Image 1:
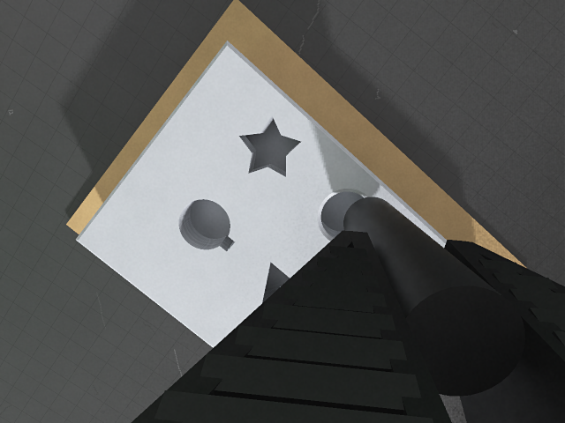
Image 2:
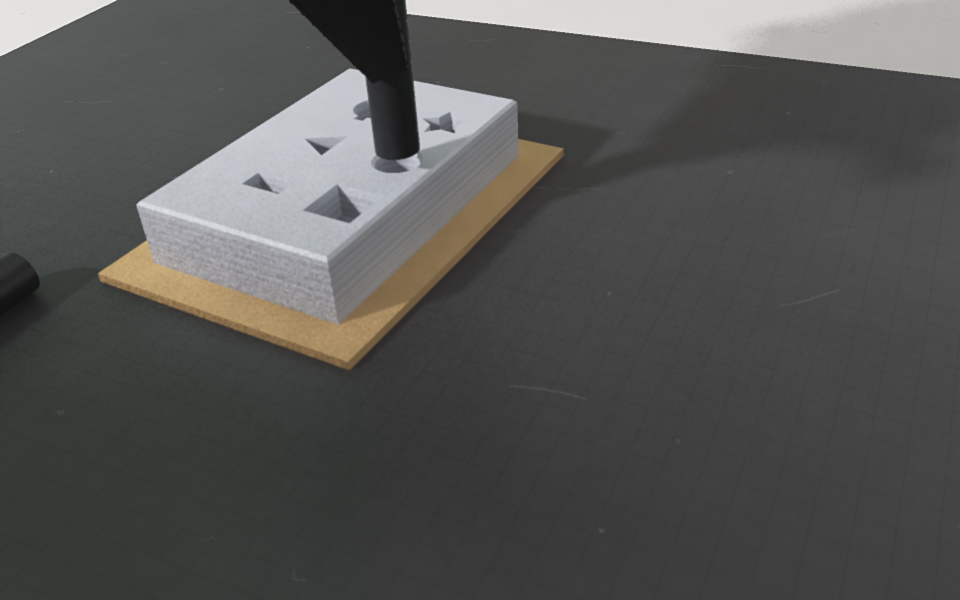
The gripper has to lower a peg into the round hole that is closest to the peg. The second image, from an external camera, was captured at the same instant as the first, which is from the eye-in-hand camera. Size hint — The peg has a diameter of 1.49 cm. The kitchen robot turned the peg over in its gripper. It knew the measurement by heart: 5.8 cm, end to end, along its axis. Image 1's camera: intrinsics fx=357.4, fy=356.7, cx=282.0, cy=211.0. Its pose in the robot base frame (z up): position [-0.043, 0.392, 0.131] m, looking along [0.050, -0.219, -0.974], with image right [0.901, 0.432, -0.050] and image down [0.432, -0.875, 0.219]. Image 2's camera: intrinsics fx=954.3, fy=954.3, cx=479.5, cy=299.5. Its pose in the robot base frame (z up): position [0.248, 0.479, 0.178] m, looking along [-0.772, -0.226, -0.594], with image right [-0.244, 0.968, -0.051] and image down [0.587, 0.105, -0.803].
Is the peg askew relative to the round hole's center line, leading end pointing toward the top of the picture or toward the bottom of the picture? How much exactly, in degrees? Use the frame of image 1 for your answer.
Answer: 0 deg

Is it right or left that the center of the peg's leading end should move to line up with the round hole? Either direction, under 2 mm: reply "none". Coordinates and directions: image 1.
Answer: left
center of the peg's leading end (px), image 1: (370, 223)
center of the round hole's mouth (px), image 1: (346, 217)
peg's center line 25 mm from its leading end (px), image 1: (392, 252)
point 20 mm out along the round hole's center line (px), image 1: (357, 236)
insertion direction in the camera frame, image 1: [0.05, -0.22, 0.97]
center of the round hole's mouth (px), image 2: (397, 160)
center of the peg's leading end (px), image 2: (397, 149)
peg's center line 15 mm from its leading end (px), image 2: (392, 107)
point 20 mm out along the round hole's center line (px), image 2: (390, 105)
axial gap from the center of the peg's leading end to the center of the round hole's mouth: 6.9 mm
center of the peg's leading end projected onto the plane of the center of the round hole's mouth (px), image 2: (399, 168)
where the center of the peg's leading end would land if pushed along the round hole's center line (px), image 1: (365, 217)

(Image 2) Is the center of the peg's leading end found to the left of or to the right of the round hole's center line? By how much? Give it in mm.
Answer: right, 0.6 mm
